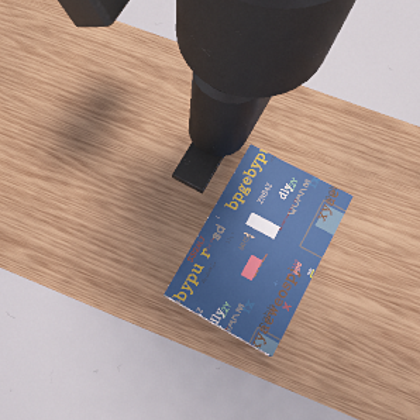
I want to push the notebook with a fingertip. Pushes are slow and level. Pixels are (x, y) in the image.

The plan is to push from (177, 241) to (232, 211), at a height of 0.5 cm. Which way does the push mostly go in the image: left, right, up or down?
right

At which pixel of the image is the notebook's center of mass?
(259, 245)

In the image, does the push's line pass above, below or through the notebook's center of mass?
Above it

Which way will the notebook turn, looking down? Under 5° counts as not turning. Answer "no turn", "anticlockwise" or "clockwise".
clockwise
